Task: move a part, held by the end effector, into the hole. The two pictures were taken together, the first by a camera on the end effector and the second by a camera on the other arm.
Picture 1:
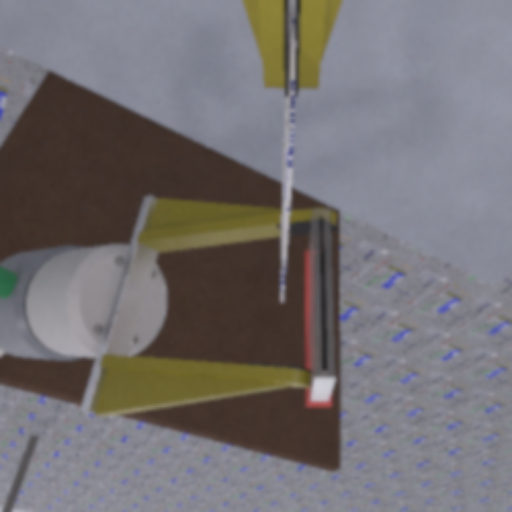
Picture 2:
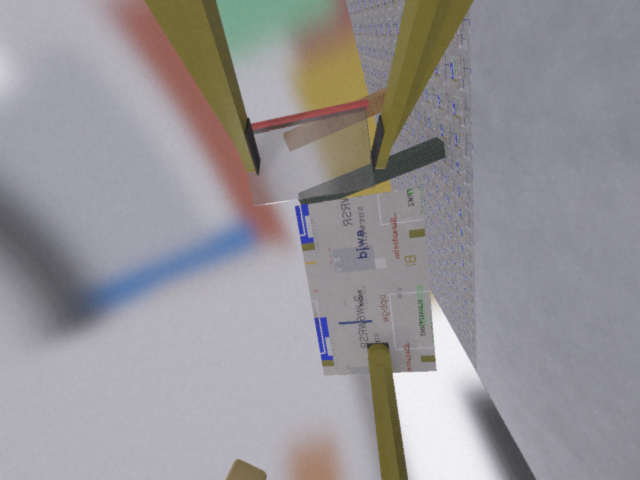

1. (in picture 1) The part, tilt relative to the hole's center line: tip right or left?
left
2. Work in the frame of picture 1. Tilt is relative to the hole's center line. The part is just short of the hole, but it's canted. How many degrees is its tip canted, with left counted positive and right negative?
+2°
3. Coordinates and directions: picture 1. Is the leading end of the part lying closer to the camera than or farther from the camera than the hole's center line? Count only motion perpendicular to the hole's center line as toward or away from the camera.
farther
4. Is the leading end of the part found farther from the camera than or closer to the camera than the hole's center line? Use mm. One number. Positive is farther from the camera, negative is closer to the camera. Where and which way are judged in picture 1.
20
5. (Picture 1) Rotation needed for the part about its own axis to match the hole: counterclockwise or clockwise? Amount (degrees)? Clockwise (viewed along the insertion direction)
0°
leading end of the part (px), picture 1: x=283, y=228
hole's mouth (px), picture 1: x=323, y=287
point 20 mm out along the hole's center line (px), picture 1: x=327, y=261
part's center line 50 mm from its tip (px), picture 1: x=287, y=137
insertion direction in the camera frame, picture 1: [-0.02, 0.48, 0.87]
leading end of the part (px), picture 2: x=355, y=196
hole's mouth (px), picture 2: x=313, y=197
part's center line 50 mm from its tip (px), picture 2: x=369, y=304
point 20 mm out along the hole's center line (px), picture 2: x=319, y=237
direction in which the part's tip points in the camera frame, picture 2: [-0.16, -0.97, -0.18]
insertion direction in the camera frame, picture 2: [-0.15, -0.98, -0.15]
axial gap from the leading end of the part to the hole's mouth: 3 mm
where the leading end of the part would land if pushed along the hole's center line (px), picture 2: x=354, y=190
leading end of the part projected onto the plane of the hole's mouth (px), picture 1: x=283, y=232
